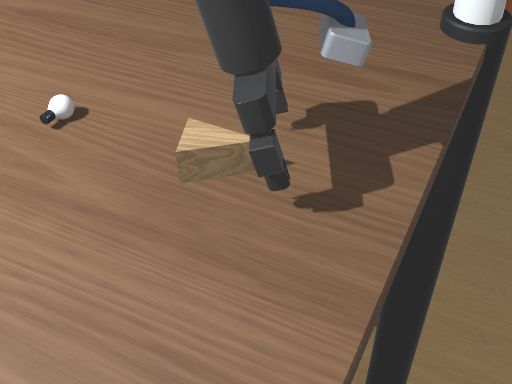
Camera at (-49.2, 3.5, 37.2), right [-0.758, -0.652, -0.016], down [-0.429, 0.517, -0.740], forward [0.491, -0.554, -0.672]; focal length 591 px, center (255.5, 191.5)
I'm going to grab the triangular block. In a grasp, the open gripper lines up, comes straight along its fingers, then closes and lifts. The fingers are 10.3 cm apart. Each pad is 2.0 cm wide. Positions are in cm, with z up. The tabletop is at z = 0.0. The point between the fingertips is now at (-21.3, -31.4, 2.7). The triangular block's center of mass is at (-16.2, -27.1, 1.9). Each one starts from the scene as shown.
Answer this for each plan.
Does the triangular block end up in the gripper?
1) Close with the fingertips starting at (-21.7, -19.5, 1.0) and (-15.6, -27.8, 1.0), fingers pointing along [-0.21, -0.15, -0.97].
No
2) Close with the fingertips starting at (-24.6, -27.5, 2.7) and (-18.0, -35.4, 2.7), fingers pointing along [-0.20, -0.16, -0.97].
No
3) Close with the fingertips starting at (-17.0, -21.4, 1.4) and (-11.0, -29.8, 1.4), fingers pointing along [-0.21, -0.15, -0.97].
Yes
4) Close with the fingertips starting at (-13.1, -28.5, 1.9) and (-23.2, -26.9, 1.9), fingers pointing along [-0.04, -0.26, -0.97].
No
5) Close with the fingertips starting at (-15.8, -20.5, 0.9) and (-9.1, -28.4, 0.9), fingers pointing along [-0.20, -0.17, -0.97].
No
